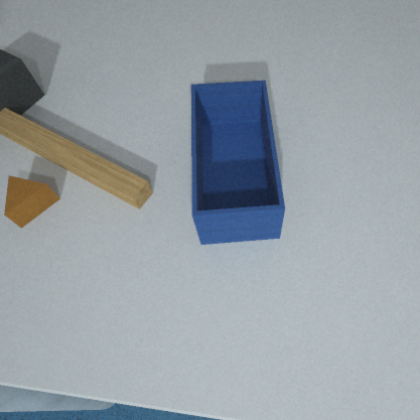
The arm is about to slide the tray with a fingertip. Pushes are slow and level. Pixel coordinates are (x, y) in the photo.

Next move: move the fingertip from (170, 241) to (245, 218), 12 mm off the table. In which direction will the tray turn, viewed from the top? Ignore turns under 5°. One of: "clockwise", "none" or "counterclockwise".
counterclockwise
